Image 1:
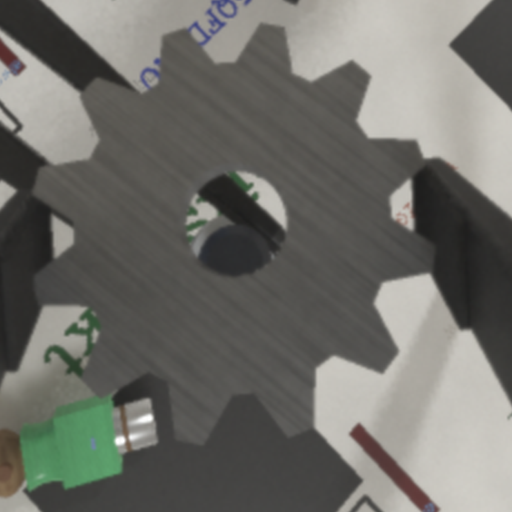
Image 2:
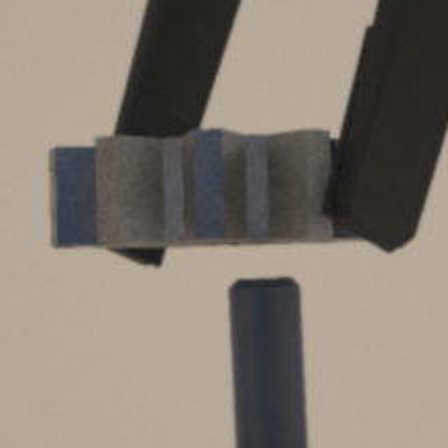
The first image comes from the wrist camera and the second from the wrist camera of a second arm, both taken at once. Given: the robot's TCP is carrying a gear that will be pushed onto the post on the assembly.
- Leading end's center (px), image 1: (236, 223)
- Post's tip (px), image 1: (234, 263)
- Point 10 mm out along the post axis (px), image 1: (234, 264)
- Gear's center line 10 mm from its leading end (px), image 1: (233, 219)
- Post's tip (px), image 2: (264, 278)
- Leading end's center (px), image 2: (232, 243)
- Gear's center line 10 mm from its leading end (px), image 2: (230, 155)
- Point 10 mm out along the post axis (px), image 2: (260, 193)
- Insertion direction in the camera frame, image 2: [0.05, 1.00, -0.04]
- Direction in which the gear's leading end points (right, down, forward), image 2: [0.03, 1.00, -0.02]
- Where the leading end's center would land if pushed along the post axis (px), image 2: (233, 279)
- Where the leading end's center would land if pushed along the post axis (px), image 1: (236, 224)

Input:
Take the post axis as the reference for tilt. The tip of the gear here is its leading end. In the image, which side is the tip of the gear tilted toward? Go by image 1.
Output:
Right

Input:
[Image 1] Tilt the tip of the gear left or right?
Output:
Left

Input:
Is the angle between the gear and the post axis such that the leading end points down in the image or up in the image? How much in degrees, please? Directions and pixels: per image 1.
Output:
0 deg

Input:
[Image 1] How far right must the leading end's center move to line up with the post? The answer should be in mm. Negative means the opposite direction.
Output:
-0.1

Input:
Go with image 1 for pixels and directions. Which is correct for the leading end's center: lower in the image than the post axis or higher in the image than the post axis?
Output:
Higher

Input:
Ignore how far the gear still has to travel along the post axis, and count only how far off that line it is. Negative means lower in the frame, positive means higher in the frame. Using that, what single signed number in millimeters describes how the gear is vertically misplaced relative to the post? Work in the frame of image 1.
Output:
+4.2 mm
